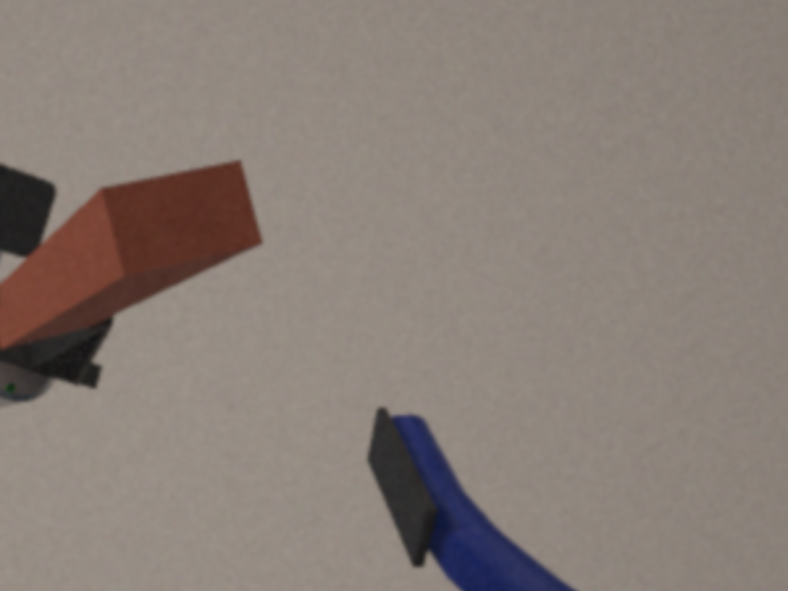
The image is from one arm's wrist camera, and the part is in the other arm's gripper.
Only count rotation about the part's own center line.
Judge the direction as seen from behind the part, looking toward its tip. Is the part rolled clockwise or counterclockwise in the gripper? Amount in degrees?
Clockwise, 30°
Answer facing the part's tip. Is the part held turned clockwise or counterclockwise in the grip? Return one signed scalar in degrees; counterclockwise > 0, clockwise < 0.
30
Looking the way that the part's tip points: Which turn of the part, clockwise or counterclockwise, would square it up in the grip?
Counterclockwise
